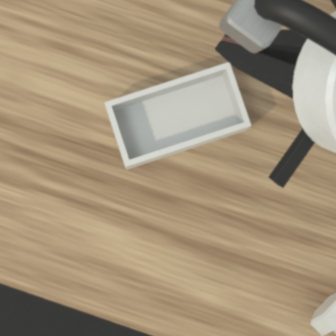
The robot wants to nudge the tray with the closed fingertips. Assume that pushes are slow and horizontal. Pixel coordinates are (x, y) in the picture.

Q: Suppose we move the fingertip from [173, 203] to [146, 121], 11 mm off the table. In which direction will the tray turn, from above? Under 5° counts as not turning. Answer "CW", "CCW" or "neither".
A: CW
